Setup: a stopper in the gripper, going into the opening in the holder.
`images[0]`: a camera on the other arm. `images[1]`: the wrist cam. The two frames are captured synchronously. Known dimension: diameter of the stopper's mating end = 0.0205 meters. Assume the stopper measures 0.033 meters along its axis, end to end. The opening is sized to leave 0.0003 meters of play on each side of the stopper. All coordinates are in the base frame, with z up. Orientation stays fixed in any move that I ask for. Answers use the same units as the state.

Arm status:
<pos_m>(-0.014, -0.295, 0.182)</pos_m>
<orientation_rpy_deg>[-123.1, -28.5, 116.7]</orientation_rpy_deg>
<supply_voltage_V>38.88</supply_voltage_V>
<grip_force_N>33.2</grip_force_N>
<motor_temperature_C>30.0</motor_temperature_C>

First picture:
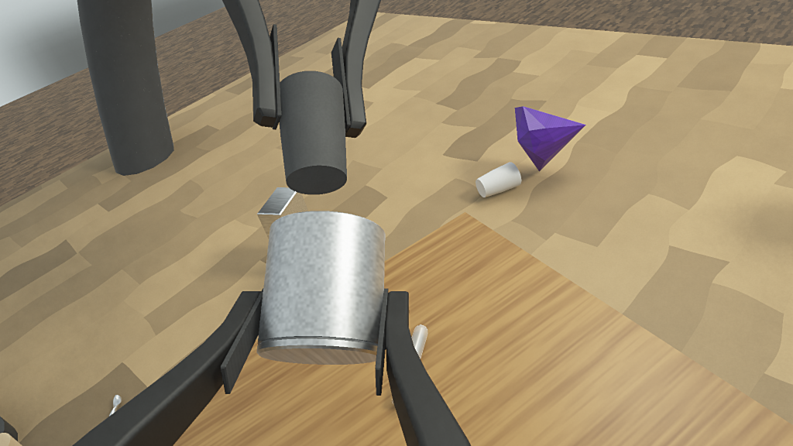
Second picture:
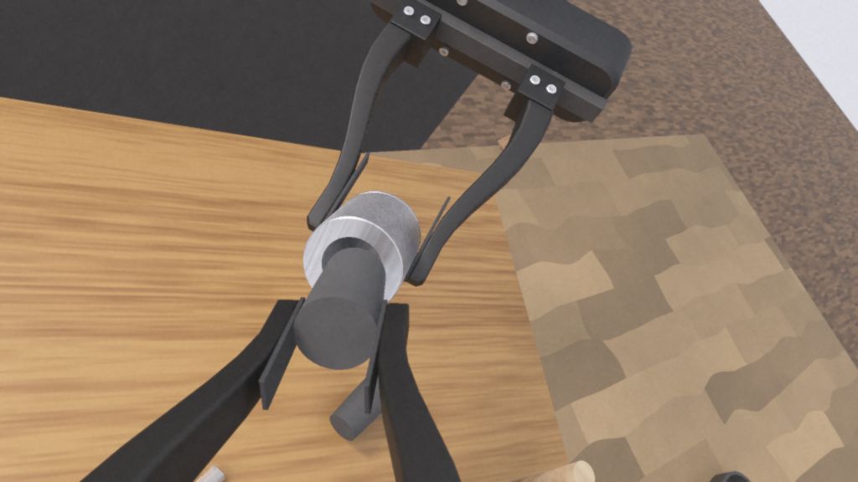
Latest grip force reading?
33.2 N
